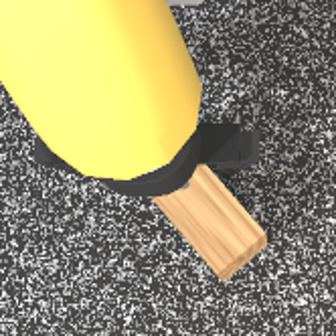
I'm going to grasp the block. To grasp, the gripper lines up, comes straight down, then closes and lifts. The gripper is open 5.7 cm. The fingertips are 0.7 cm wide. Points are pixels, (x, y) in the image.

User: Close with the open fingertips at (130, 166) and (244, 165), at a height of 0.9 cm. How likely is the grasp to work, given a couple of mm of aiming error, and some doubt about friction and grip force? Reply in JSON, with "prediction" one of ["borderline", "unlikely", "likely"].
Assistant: {"prediction": "unlikely"}
